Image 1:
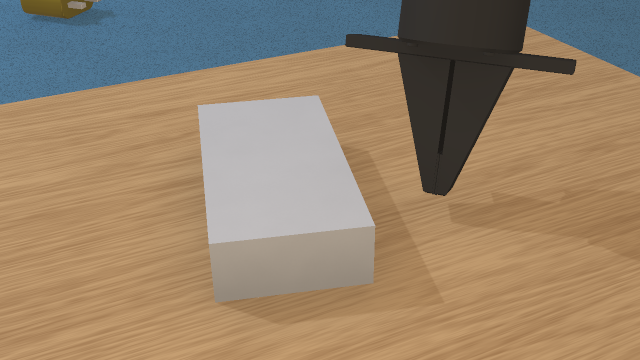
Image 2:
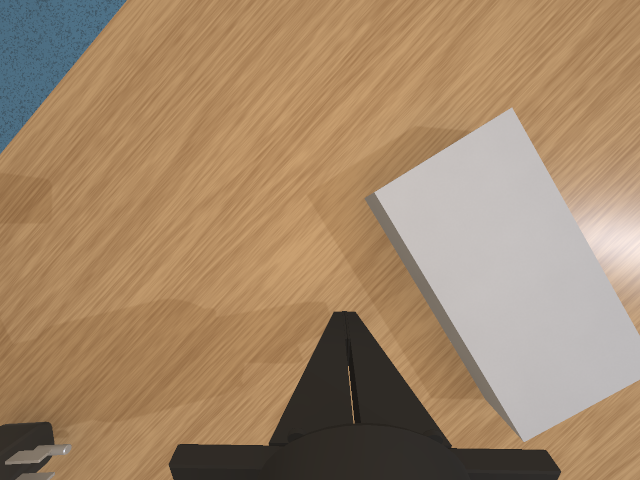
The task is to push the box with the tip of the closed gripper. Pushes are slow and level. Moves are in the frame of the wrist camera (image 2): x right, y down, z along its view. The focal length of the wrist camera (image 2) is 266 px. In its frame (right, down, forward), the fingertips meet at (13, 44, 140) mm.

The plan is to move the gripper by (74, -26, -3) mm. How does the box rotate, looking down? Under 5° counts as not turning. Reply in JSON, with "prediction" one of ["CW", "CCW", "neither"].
{"prediction": "neither"}
